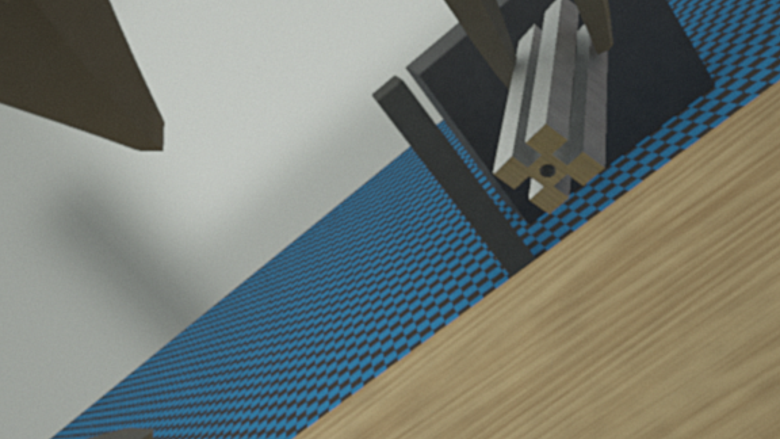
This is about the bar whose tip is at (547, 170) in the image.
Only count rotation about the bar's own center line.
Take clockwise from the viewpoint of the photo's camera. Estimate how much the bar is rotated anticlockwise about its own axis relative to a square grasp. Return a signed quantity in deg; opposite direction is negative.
22.2
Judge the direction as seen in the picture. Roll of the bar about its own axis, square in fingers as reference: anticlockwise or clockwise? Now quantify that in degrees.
22.2° anticlockwise
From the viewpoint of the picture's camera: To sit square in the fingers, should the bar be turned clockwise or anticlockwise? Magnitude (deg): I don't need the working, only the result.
22.2° clockwise
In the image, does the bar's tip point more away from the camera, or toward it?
Toward
